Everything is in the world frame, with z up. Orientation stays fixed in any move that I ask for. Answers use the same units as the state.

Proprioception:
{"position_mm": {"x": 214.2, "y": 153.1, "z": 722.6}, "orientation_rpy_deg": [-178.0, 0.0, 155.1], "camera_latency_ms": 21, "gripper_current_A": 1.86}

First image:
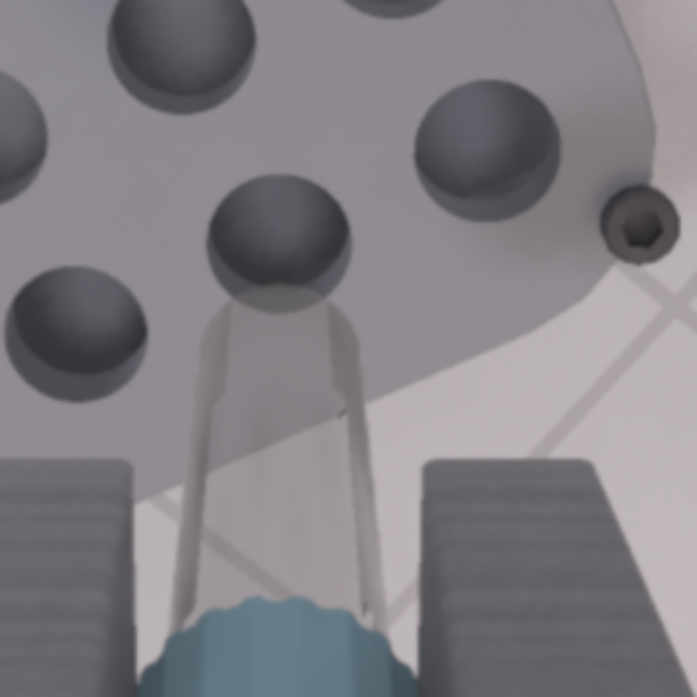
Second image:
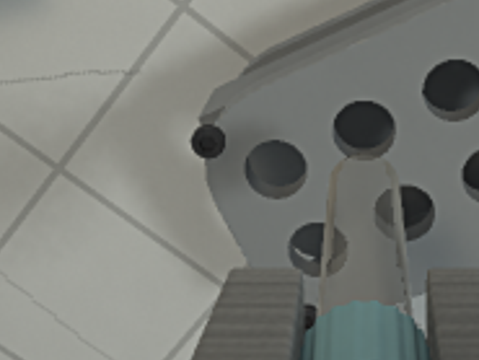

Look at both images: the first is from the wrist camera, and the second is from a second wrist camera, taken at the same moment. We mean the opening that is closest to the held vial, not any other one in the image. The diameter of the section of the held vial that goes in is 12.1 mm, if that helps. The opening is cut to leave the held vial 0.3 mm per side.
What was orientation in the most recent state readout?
[-178.0, 0.0, 155.1]
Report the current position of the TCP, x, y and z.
{"x": 214.2, "y": 153.1, "z": 722.6}
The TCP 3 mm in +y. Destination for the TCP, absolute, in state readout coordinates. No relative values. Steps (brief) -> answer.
Now at {"x": 214.2, "y": 153.1, "z": 722.6}
Move by {"x": 0.0, "y": 3.0, "z": 0.0}
x: 214.2 + 0.0 = 214.2
y: 153.1 + 3.0 = 156.1
z: 722.6 + 0.0 = 722.6
Answer: {"x": 214.2, "y": 156.1, "z": 722.6}
